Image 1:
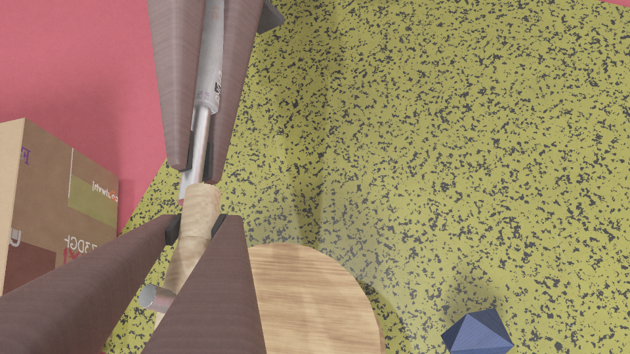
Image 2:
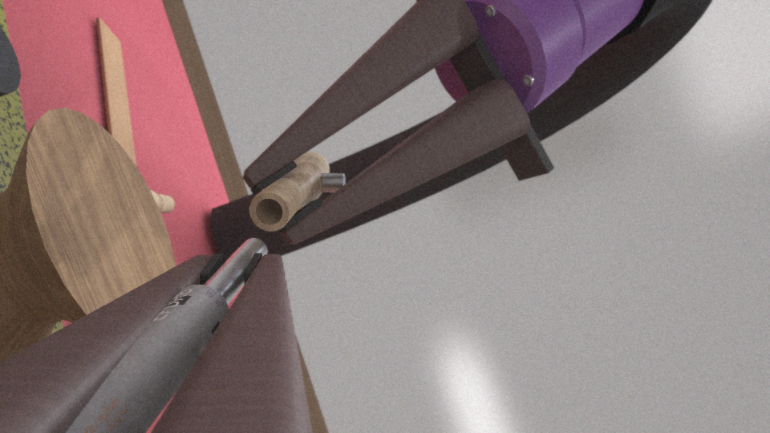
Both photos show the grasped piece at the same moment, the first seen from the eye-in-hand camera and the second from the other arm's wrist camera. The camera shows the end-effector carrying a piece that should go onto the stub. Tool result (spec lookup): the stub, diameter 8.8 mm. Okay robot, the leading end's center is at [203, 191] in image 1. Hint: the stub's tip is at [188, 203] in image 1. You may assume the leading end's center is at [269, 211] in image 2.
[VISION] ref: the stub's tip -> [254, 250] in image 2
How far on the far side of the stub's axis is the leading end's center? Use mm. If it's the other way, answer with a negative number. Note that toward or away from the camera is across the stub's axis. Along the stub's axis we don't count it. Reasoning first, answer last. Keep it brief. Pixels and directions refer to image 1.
Image 1: leading end at [203, 191], stub at [188, 203]
Image 2: leading end at [269, 211], stub at [254, 250]
Let g be the gap along the axis, d the offset away from image 1's camera, and s the offset to the right in image 1
s ≈ 5.4 mm
In image 1 it looks -5.4 mm out along the axis: 0.9 g + 0.43 d - 0.01 s = -5.4
In image 2 it looks 12.8 mm out along the axis: 0.43 g - 0.9 d + 0.03 s = 12.8
Solving: g = 0.6 mm, d = -13.7 mm
Final answer: -13.7

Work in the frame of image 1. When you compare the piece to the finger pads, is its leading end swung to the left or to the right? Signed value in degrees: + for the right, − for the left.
0
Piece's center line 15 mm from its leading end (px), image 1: [199, 226]
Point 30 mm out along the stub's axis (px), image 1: [177, 273]
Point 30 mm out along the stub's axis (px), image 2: [276, 225]
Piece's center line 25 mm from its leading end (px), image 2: [286, 194]
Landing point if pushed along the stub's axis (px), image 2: [268, 212]
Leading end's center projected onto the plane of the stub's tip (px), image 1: [203, 190]

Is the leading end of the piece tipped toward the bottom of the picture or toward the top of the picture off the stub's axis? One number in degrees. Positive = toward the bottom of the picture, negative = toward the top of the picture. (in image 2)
0
